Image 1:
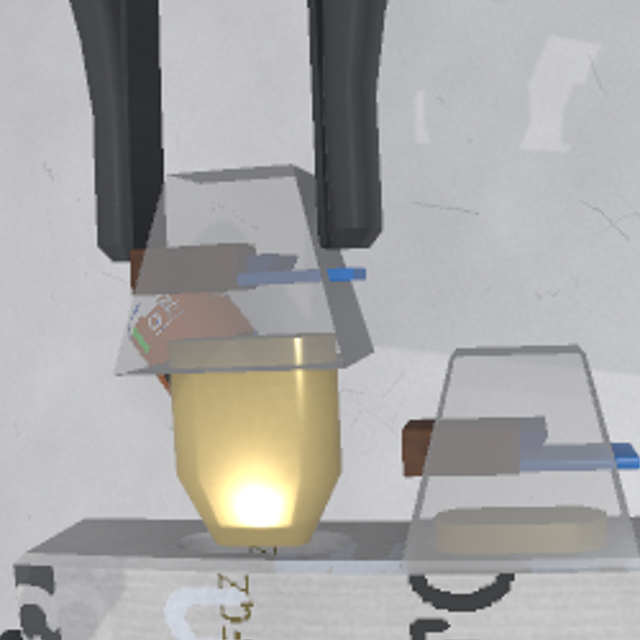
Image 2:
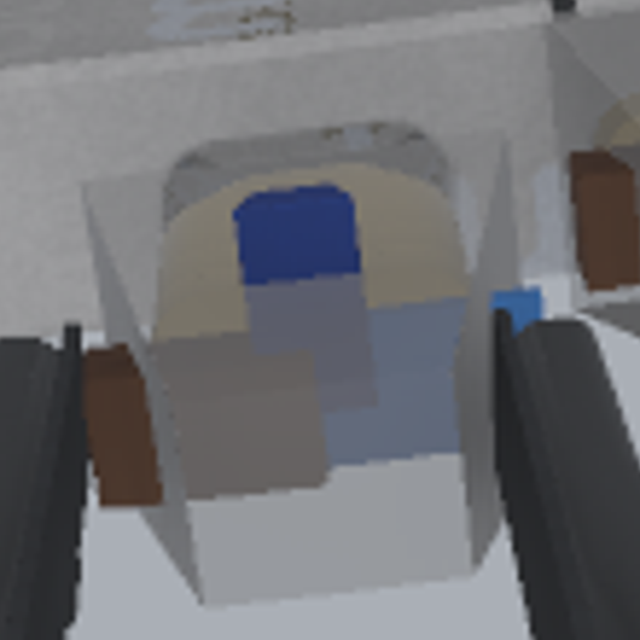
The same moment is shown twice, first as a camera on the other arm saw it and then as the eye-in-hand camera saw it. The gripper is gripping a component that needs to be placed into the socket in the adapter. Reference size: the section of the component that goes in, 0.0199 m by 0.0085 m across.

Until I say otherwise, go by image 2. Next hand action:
It's lined up and straight, so guide it straight in.
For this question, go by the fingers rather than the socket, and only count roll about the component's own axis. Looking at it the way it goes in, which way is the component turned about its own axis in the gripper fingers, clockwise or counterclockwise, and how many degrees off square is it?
5° counterclockwise
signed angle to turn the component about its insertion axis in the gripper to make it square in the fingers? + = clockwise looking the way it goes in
+5°
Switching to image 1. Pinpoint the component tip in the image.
x=262, y=541
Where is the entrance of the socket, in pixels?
x=263, y=541
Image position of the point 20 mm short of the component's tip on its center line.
x=252, y=373
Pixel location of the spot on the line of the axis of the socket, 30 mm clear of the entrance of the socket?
x=249, y=288
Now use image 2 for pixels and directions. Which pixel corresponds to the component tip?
x=307, y=201
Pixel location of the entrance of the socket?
x=307, y=197
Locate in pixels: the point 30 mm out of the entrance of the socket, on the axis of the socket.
x=318, y=381
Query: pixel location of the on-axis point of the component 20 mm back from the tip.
x=314, y=316
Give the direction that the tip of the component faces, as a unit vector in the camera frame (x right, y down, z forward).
[0.01, -0.17, 0.99]
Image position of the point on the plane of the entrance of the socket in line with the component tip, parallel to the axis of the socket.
x=307, y=200
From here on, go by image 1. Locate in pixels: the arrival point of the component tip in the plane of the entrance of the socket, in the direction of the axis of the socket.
x=262, y=542
